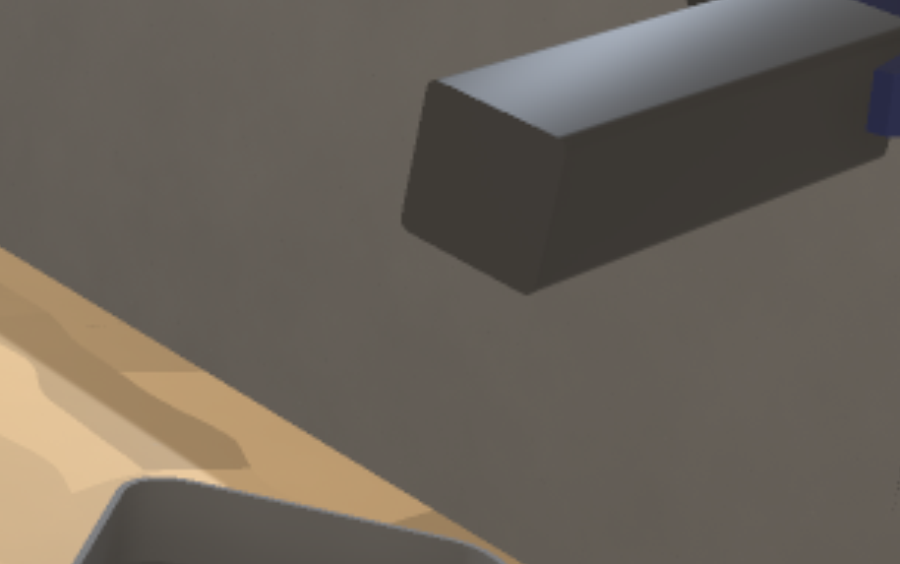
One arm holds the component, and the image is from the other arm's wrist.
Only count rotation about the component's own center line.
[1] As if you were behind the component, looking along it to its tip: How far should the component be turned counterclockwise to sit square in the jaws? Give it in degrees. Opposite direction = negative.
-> -7.2
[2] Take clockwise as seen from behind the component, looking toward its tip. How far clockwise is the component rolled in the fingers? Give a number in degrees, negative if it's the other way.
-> -7.2
